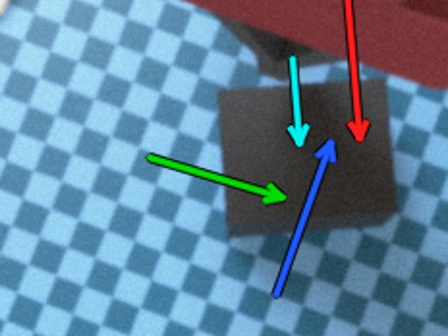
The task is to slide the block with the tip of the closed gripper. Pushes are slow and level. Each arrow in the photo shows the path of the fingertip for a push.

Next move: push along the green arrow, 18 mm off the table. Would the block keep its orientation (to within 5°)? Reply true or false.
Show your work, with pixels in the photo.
The push goes from (149, 157) to (282, 197).
In the photo, it goes mostly right.
The center of mass is at (303, 160).
The push's line passes below the center of mass.
Pushing right, below the center of mass, turns it counterclockwise.
Answer: false
